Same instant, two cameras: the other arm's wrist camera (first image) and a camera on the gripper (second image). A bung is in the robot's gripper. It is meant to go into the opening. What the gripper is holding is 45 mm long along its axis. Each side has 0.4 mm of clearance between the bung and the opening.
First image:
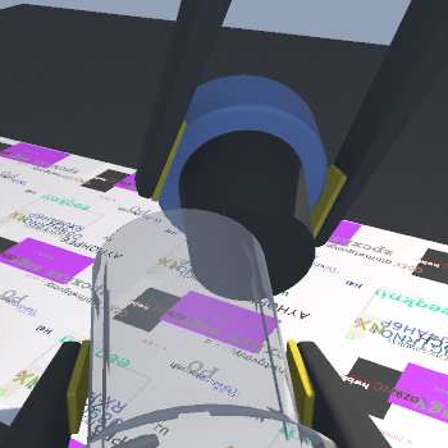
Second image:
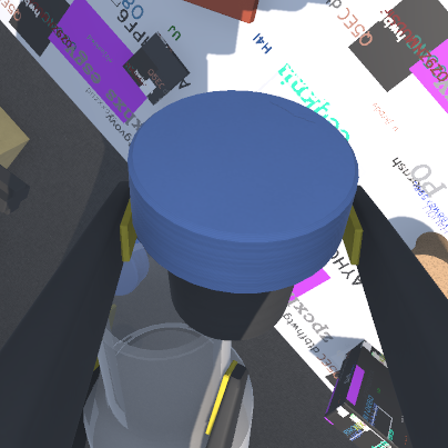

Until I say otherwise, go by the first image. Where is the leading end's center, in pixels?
(252, 258)
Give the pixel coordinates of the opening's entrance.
(179, 275)
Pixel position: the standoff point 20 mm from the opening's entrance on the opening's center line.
(173, 217)
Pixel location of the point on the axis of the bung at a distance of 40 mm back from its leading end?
(237, 160)
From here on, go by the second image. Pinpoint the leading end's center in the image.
(229, 288)
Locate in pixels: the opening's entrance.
(161, 293)
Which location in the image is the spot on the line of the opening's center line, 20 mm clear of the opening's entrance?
(157, 243)
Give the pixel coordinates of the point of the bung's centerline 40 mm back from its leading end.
(242, 171)
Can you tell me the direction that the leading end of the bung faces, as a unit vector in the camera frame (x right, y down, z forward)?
[-0.06, 0.75, 0.66]
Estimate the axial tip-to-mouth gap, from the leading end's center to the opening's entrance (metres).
0.008 m
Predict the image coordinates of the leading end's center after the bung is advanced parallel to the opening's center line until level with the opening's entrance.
(228, 307)
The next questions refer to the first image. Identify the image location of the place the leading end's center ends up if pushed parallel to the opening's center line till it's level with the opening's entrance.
(257, 282)
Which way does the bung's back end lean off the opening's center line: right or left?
right
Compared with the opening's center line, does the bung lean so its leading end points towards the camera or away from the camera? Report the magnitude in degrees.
towards, 1.0°
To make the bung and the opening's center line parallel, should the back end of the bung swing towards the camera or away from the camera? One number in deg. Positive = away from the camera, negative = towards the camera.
-1.0
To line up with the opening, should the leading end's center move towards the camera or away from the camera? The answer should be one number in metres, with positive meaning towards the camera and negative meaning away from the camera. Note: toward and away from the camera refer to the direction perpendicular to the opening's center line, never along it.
0.006
